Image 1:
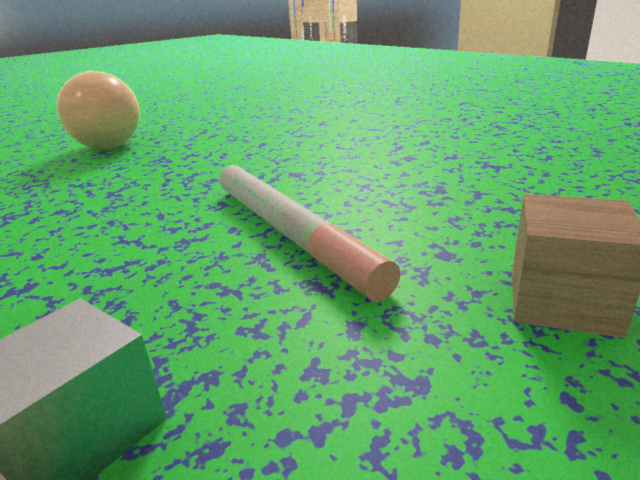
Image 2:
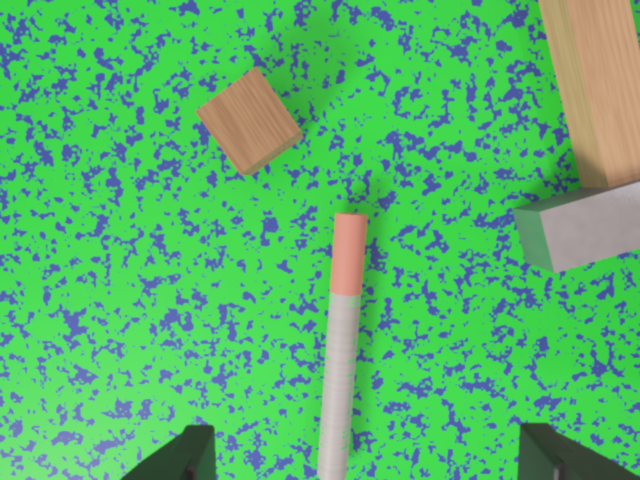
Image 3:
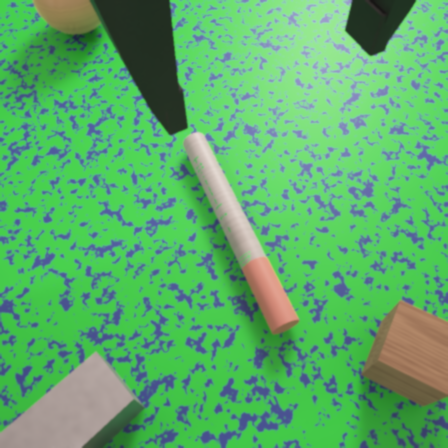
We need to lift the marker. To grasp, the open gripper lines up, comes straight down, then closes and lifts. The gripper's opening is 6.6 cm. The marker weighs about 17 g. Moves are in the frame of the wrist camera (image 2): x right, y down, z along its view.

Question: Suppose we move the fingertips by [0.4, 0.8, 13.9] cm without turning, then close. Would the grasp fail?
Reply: No

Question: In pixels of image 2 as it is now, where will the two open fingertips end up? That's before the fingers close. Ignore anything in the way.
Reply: [284, 345] and [410, 345]

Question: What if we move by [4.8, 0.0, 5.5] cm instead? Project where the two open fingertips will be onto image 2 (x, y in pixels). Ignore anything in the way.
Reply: [394, 379] and [587, 378]

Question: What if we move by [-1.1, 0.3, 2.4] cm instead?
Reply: [194, 424] and [437, 423]

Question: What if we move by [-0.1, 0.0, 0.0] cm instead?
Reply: [213, 456] and [514, 454]

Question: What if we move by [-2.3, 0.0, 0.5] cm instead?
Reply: [120, 446] and [406, 444]

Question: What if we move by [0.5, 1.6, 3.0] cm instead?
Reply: [258, 463] and [489, 461]
